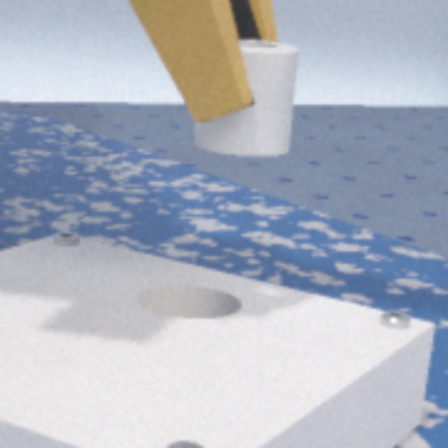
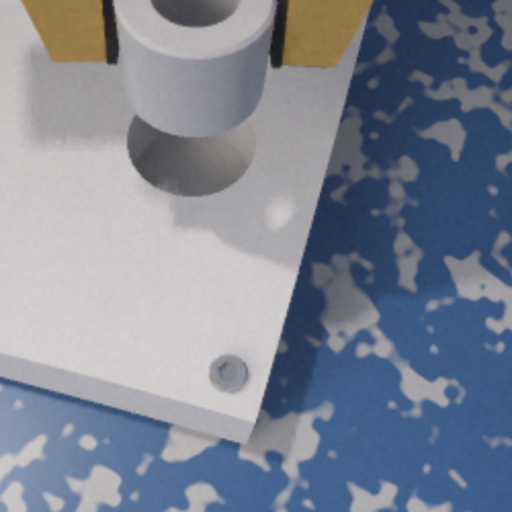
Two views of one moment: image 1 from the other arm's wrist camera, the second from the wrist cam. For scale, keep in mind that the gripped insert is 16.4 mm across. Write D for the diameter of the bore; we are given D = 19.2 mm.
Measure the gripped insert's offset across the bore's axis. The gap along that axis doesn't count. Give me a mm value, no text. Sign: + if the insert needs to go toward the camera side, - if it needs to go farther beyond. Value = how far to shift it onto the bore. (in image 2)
-7.2
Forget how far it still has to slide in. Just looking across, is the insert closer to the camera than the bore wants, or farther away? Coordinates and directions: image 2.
closer
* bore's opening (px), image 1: (189, 301)
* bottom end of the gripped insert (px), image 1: (241, 146)
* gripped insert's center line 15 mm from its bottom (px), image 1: (248, 57)
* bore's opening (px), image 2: (191, 140)
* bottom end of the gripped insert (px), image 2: (194, 78)
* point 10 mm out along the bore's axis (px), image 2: (191, 107)
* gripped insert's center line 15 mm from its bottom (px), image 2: (195, 4)
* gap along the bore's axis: 29.1 mm
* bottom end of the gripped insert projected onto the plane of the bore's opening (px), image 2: (192, 182)
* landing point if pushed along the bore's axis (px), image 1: (227, 307)
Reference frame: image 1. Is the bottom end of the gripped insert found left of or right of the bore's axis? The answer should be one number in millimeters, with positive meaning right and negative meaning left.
+7.0
